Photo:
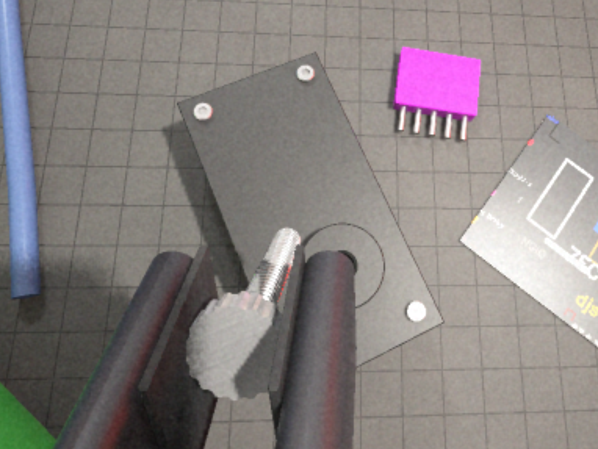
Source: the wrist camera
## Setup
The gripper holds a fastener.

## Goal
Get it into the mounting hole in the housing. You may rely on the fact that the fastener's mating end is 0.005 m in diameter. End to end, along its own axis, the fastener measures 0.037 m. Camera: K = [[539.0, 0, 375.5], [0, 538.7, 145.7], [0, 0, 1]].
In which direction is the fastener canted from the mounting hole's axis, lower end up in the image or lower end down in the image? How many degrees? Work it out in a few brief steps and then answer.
Lower end at (287, 240)
30 mm back along its center line: (250, 321)
If it were straight, that would be at (276, 209)
The difference has a component of 110.3 px down in the image
At about 7.88 px/mm, that's 110.3 / 7.88 = 14.0 mm
Its top leans asin(14.0 / 30) = 28° that way, so its lower end points up in the image
Answer: up, 28 deg
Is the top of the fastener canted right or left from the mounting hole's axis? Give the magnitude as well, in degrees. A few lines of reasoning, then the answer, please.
Lower end at (287, 240)
30 mm back along its center line: (250, 321)
If it were straight, that would be at (276, 209)
The difference has a component of 21.8 px left
At about 7.84 px/mm, that's 21.8 / 7.84 = 2.8 mm
Its top leans asin(2.8 / 30) = 5° that way, so its lower end points right
Answer: left, 5 deg
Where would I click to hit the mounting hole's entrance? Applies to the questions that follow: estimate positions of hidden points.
(342, 266)
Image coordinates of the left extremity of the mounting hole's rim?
(329, 265)
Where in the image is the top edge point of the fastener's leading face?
(287, 227)
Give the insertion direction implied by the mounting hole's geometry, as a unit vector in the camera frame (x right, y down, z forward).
[-0.11, 0.30, 0.95]
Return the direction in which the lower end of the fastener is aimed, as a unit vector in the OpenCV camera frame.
[0.00, -0.18, 0.98]
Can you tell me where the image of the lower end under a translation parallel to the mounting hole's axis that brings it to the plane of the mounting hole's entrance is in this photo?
(294, 257)
